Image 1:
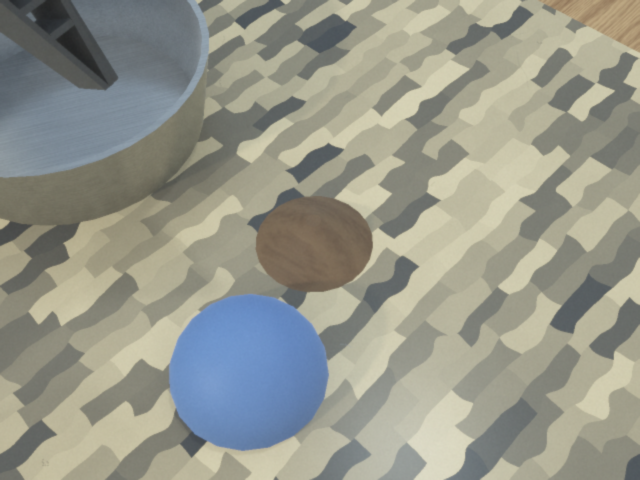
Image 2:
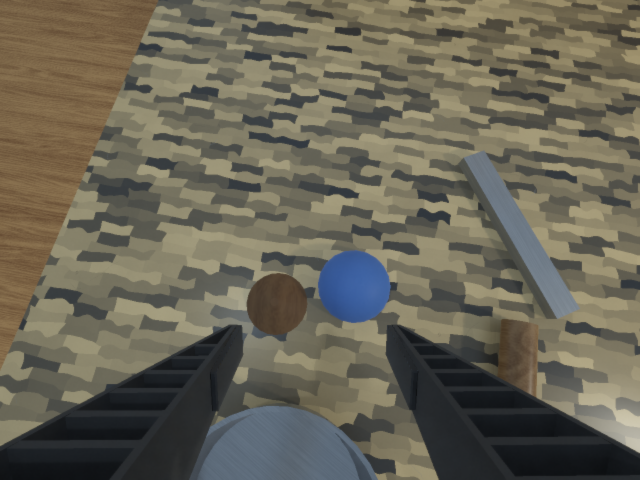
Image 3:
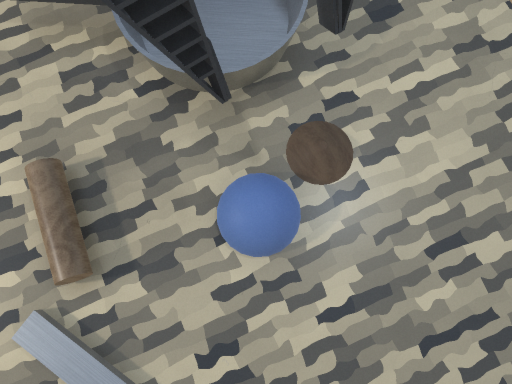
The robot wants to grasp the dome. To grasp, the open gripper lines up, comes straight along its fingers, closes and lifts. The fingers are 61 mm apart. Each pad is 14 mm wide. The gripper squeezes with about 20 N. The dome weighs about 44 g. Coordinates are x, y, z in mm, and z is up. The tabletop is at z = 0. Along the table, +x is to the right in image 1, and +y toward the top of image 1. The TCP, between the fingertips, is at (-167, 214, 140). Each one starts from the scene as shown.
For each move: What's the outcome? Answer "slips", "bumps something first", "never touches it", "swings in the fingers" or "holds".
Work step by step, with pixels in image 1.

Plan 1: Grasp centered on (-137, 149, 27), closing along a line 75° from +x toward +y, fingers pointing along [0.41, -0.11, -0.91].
Open fingertips: (262, 450) and (309, 306)
Their height above the table: 27 mm
Way in: clear.
The fingers overlap it by 8 mm from their tips.
They meet a corner or a slope.
That's too steep for friction to hold.
Answer: slips

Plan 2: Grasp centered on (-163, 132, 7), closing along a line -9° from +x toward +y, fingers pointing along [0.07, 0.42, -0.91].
Open fingertips: (145, 425) and (299, 448)
Their height above the table: 7 mm
Way in: clear.
The fingers overlap it by 8 mm from their tips.
They meet a corner or a slope.
That's too steep for friction to hold.
Answer: slips
